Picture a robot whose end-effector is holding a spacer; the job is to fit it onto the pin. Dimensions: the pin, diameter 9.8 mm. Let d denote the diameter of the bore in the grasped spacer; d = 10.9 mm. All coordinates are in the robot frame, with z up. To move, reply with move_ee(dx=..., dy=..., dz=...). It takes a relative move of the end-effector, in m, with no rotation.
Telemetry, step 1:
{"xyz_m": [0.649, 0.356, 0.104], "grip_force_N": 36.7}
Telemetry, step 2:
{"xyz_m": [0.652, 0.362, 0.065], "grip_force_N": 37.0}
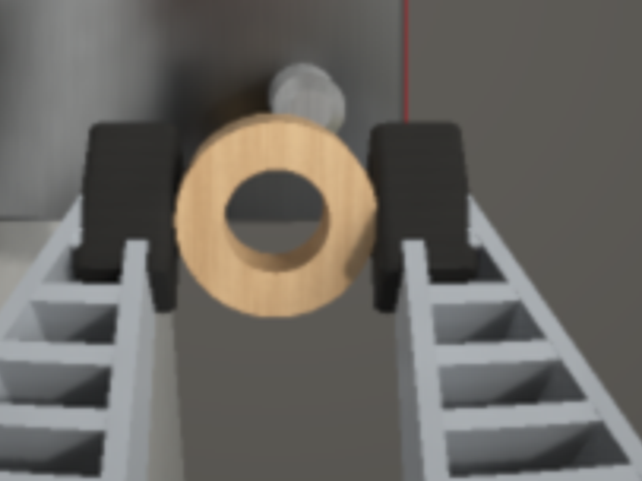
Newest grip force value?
37.0 N

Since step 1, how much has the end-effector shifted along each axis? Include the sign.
[0.003, 0.006, -0.039]

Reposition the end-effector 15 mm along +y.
move_ee(dx=0.000, dy=0.015, dz=0.000)
